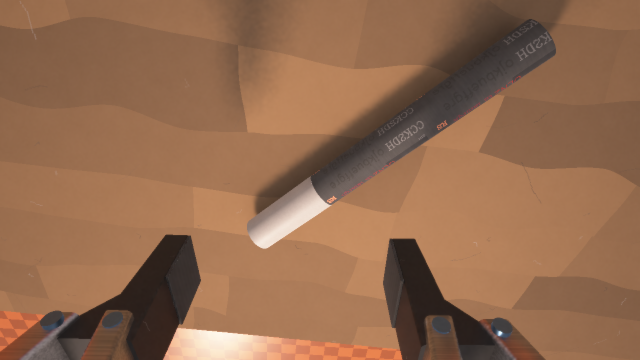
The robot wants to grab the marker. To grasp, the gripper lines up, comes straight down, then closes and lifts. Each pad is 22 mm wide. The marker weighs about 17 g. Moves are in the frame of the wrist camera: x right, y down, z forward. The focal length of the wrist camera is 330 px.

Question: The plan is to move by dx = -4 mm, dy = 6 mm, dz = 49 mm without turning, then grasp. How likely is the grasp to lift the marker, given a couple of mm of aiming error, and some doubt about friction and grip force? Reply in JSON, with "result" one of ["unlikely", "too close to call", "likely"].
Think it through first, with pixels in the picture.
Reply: Open fingertips: (223, 247) and (358, 249)
Their height above the table: 6 mm
Way in: clear.
The fingers overlap it by 10 mm from their tips.
They meet a corner or a slope.
That's too steep for friction to hold.
Answer: {"result": "unlikely"}
